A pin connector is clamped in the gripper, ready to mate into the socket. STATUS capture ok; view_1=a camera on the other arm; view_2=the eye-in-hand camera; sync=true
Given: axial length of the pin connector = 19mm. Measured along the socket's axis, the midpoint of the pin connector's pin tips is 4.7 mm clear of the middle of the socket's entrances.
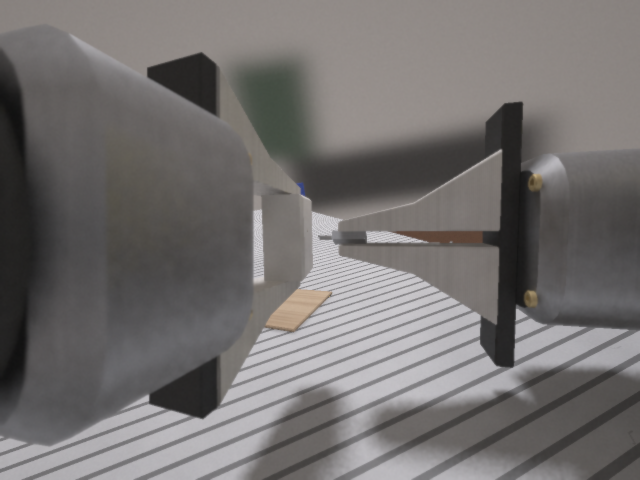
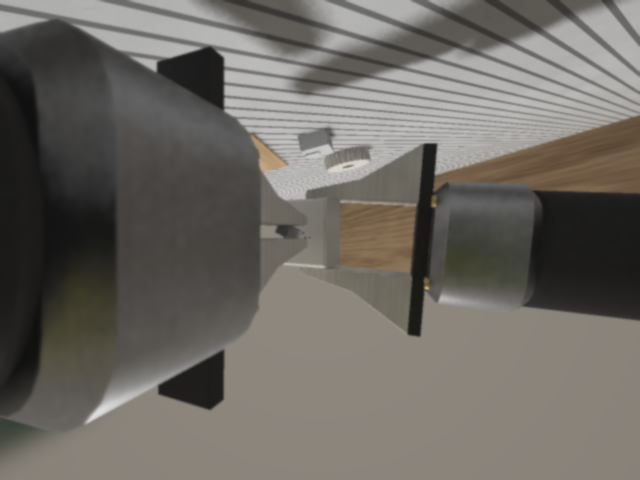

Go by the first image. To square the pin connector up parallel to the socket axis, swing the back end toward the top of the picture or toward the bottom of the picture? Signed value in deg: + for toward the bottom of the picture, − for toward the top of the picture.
-1

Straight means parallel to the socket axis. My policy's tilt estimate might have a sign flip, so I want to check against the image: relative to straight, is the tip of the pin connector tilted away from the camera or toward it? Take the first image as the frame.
The tip is tilted away from the camera.

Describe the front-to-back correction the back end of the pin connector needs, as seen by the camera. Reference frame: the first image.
Leaning away from the camera

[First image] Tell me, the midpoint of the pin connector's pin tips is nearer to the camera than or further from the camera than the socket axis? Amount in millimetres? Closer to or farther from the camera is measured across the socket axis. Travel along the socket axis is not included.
0 mm

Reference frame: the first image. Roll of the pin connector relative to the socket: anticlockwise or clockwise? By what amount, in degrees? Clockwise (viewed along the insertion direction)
Hard to tell from this view: somewhere between 37° clockwise and 4° anticlockwise. A closer look or another angle would help.

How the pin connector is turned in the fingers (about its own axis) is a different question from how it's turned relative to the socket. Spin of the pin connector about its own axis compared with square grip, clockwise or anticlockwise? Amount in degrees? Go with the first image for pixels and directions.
Can't tell exactly from this view: somewhere between 56° clockwise and 16° clockwise. A closer look or another angle would help.
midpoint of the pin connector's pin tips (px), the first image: (318, 237)
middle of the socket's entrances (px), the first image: (307, 230)
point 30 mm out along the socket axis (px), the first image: (381, 229)
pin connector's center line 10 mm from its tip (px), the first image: (342, 237)
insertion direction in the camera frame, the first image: [-0.99, 0.01, 0.10]
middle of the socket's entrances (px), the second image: (307, 238)
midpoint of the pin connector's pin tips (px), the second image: (301, 231)
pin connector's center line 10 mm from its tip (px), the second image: (292, 231)
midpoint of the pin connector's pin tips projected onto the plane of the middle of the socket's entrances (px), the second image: (306, 231)
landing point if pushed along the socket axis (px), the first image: (307, 237)

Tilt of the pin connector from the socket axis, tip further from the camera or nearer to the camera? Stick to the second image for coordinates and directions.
further
